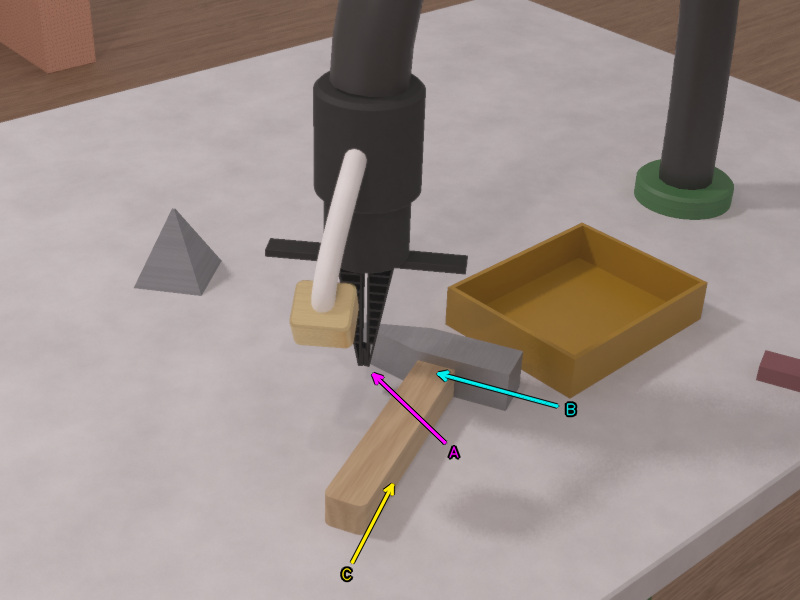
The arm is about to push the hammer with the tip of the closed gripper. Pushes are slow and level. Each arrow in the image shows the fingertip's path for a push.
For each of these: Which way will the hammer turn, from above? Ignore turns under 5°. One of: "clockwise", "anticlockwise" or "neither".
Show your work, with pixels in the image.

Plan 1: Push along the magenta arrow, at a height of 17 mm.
Center of mass: (445, 369)
Path: (444, 442) to (373, 374)
Looking along the push, its line passes 49 mm left of the center of mass.
Pushing on the left turns it clockwise.
Answer: clockwise
